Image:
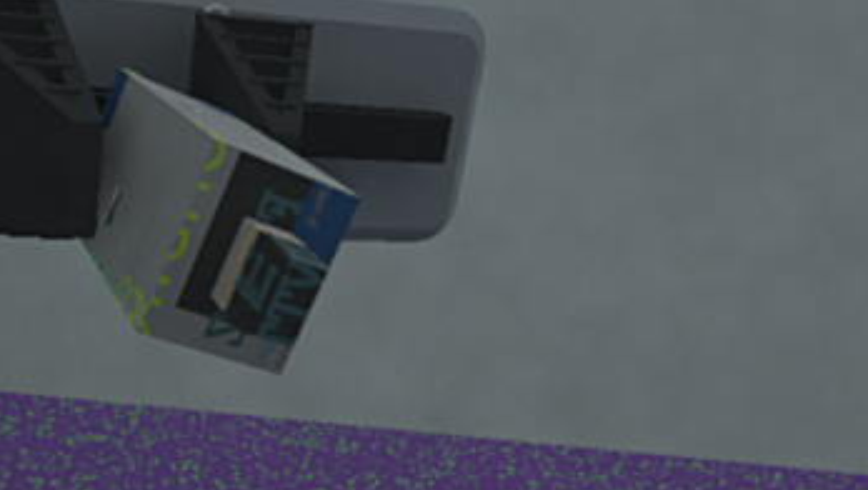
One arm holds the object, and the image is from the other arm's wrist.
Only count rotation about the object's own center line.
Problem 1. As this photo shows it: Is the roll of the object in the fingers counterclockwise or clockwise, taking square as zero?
clockwise

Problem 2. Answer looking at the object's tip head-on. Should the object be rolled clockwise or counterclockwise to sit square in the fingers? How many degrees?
counterclockwise, 18°
